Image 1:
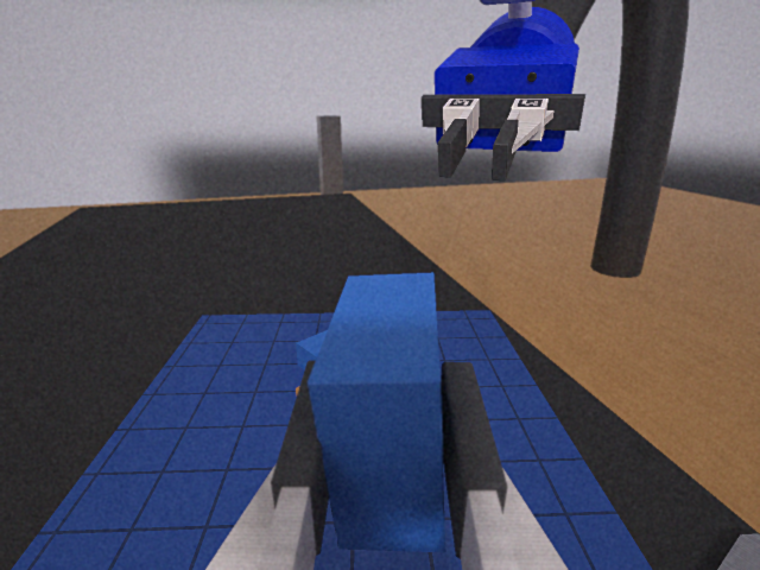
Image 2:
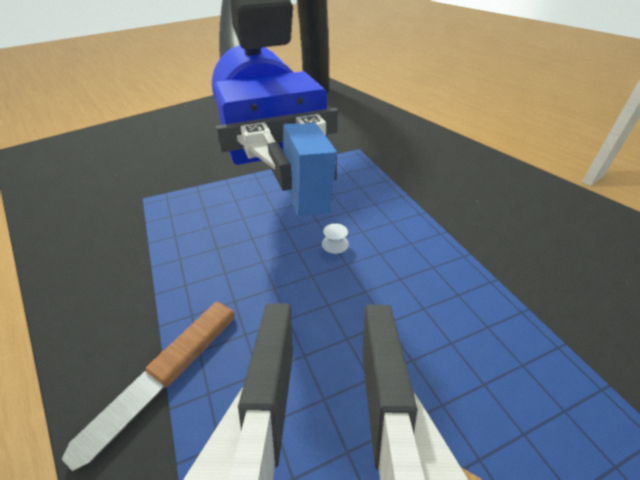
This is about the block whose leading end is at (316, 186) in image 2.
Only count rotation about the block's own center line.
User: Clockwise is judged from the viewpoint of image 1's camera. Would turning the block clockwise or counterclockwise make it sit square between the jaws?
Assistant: Clockwise

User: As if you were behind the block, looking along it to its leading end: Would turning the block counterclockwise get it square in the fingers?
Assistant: No

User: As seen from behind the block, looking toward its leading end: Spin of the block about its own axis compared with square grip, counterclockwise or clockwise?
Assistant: Counterclockwise

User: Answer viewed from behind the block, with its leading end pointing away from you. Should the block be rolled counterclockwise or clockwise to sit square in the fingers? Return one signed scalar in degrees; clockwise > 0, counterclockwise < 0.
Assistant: 5
